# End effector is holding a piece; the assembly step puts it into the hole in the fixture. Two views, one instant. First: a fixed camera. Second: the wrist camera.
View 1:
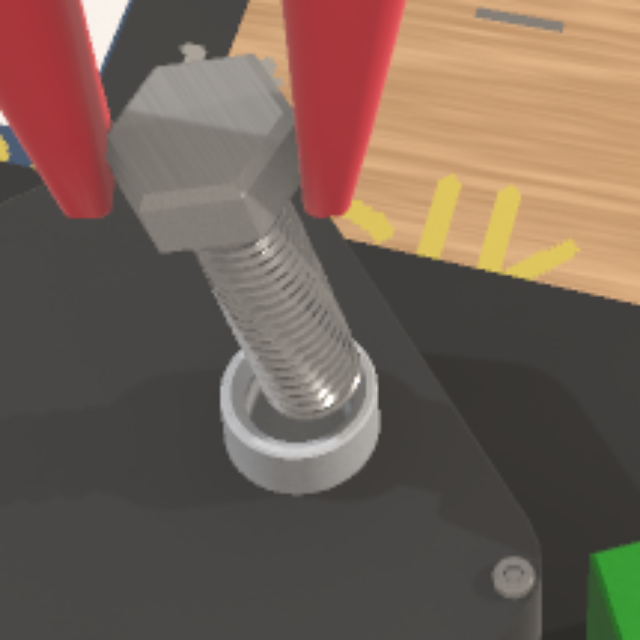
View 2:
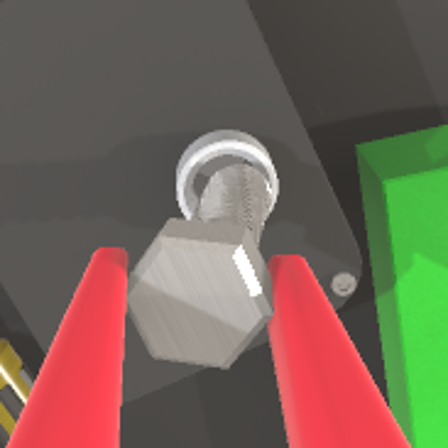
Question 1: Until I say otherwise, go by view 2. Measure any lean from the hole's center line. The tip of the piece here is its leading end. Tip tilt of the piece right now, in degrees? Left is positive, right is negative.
-11°
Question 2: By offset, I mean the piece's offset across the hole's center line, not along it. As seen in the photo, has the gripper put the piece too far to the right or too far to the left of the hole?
It has put it too far to the right.
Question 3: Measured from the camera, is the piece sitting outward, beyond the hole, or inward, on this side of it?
Outward
